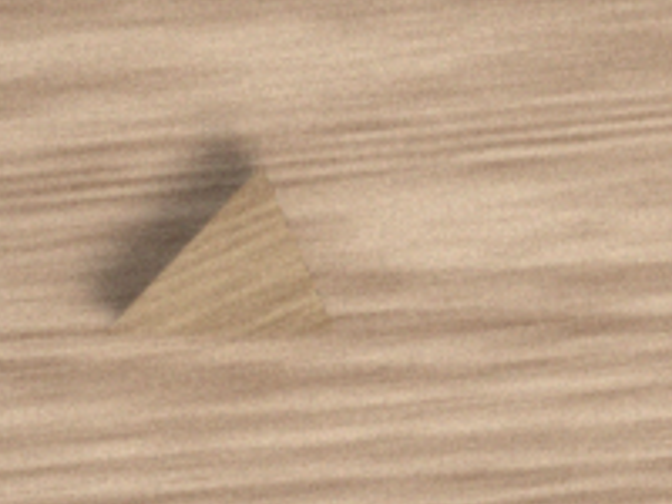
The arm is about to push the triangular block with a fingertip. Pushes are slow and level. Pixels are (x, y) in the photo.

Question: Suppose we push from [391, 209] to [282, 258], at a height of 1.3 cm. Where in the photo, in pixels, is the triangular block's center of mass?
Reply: [236, 276]

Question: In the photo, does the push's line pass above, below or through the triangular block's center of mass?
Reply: Through it

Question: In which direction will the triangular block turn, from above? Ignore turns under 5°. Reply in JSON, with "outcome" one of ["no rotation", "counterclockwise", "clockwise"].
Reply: {"outcome": "no rotation"}
